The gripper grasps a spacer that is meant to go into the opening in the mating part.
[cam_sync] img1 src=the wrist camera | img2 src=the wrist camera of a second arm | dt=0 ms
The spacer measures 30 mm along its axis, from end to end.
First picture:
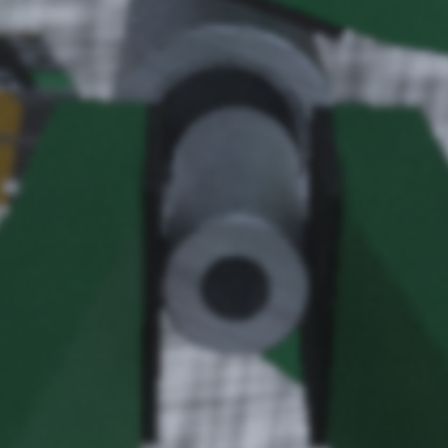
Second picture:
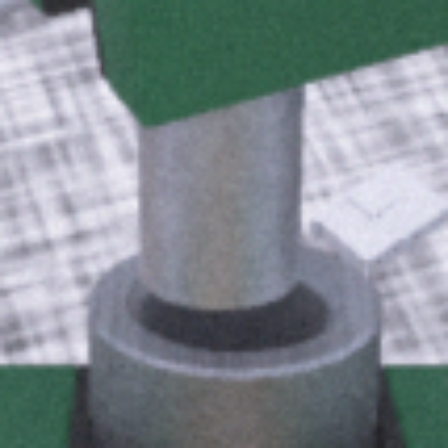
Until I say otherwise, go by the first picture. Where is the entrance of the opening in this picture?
[223, 141]

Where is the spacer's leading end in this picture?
[235, 168]

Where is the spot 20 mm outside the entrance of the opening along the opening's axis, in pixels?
[228, 213]

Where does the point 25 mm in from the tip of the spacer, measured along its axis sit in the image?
[235, 266]

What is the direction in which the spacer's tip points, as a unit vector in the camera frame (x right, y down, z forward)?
[0.07, -0.33, 0.94]

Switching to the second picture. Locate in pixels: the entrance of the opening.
[235, 298]

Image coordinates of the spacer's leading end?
[219, 273]

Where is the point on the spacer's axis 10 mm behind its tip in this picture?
[220, 132]

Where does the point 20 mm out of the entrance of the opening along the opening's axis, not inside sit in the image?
[240, 14]

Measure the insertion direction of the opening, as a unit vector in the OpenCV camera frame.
[0.00, 0.82, 0.58]

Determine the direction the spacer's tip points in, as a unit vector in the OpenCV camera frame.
[0.01, 0.83, 0.56]

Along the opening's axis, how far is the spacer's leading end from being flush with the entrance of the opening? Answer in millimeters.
2.7 mm

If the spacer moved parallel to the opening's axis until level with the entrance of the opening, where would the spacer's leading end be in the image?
[219, 308]

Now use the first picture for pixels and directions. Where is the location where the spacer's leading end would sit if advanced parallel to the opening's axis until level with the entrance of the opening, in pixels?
[234, 159]

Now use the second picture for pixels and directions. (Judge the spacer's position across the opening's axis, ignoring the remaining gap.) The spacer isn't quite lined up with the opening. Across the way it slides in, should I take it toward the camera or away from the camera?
away

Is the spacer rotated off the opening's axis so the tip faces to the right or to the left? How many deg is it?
Right, 0.5 degrees

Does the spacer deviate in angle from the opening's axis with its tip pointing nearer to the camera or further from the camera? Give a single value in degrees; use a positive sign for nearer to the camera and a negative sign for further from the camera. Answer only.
1.3

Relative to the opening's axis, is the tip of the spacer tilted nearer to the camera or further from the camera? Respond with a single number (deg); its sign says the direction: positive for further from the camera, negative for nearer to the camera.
-1.3

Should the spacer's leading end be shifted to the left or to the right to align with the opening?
Right

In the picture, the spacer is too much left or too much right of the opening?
Too much left
